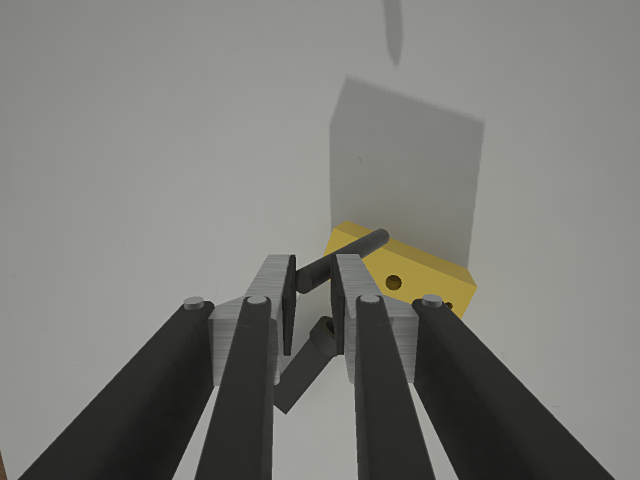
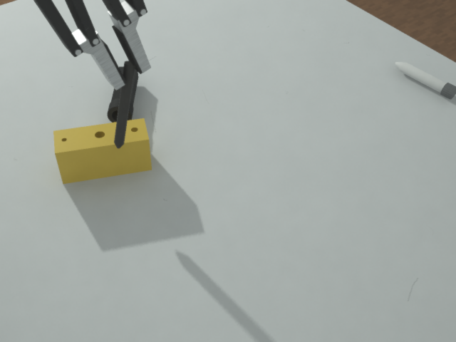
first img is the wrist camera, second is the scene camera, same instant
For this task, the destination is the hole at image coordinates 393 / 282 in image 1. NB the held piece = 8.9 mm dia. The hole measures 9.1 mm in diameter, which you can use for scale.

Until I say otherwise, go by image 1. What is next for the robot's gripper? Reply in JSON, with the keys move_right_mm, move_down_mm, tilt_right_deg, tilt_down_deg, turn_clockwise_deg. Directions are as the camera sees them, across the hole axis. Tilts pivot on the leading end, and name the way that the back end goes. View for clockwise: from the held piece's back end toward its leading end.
{"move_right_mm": 5.3, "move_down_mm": 27.3, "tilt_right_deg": 16, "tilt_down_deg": -4, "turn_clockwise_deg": 0}
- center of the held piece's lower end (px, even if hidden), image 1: (385, 234)
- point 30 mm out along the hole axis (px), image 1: (389, 300)
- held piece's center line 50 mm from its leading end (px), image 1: (342, 259)
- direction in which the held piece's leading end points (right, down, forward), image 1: [0.52, -0.24, 0.82]
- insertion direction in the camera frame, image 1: [0.26, -0.18, 0.95]
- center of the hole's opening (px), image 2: (99, 134)
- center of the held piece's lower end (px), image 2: (118, 147)
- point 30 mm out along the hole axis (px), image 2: (95, 109)
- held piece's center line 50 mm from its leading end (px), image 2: (125, 97)
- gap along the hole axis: 3 mm
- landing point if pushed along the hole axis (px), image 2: (118, 150)
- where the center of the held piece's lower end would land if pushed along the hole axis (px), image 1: (385, 233)
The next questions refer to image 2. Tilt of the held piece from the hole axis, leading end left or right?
left
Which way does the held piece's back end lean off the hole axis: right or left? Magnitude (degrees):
right, 14 degrees
